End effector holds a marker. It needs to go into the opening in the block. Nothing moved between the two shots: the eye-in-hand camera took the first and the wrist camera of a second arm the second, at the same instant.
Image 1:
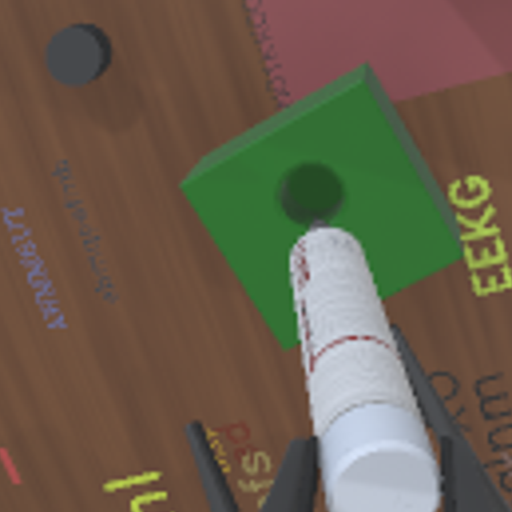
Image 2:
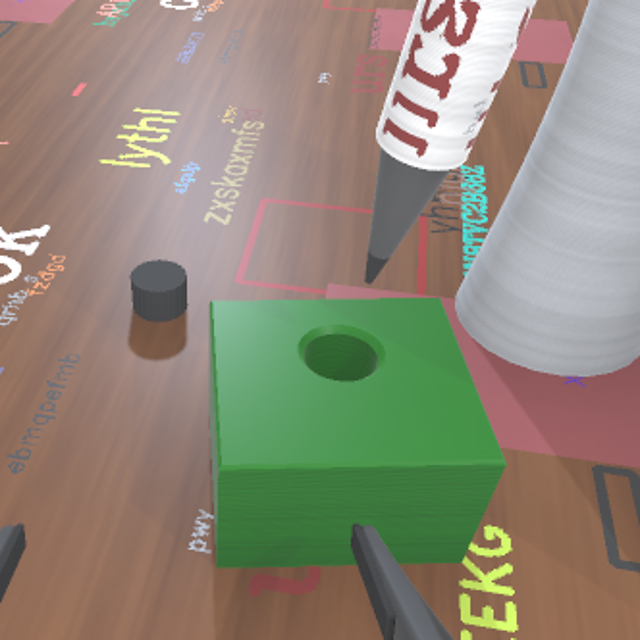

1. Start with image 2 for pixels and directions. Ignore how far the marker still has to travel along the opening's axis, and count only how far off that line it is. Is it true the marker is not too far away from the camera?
Yes
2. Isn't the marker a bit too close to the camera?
Yes
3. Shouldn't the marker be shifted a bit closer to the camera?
No
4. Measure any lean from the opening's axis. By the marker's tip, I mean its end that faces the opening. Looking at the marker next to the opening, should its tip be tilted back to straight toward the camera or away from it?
Its tip should be tilted back toward the camera.
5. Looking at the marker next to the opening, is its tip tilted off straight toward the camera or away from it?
Its tip is tilted off away from the camera.
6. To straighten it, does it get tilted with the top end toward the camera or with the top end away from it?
Top away
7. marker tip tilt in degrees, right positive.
-8
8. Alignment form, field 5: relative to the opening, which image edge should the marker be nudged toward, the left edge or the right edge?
Left edge
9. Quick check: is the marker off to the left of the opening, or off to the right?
It's off to the right.
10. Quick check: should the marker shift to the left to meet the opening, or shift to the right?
It should shift to the left.
